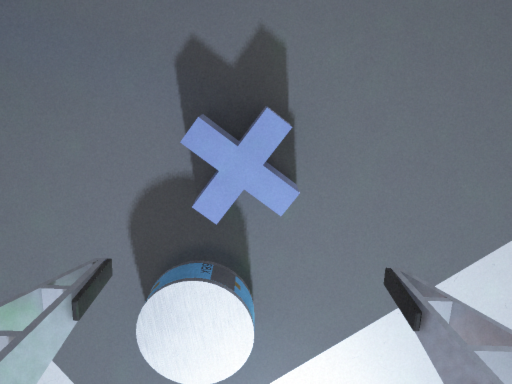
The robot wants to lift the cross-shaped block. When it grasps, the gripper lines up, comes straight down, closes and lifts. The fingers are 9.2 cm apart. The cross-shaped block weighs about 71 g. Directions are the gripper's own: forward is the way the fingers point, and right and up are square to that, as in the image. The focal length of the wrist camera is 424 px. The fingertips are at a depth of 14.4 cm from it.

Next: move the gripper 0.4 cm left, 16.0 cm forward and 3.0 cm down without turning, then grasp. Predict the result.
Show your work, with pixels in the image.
Open fingertips: (181, 210) and (308, 215)
Their height above the table: 1.3 cm
Way in: clear.
The fingers overlap it by 1.3 cm from their tips.
They only catch its edge, so the first finger pushes it aside.
Answer: A finger catches its edge, and pushes it aside.

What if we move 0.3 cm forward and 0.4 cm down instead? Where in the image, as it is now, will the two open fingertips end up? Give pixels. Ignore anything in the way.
(116, 273) and (380, 281)

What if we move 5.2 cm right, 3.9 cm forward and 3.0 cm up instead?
(266, 164) and (489, 172)

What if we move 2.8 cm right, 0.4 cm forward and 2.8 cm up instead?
(197, 186) and (473, 195)

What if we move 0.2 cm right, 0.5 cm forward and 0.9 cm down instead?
(123, 284) and (382, 293)
